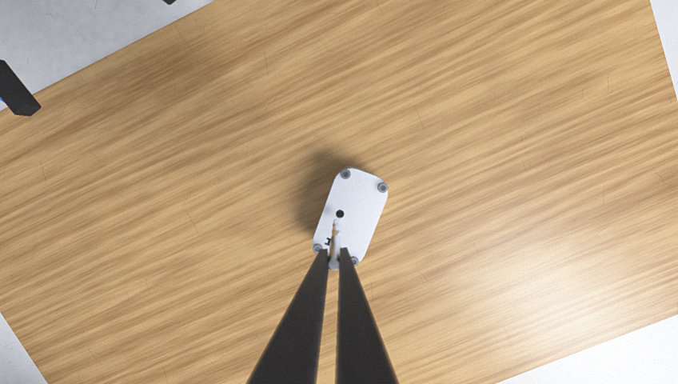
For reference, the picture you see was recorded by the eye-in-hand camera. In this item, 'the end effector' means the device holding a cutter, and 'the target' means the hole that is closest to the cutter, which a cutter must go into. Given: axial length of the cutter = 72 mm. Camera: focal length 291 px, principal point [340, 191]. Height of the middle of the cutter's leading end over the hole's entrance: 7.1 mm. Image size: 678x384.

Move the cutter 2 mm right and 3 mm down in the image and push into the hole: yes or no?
No. That move goes the wrong way. Shift the cutter 2 mm right and 3 mm up in the image. Then guide it straight in.
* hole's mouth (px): [339, 213]
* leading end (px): [337, 220]
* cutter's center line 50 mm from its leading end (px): [335, 246]
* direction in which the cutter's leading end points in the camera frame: [0.01, -0.15, 0.99]
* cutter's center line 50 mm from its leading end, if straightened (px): [334, 246]
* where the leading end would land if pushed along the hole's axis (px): [337, 218]
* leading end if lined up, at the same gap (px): [339, 216]
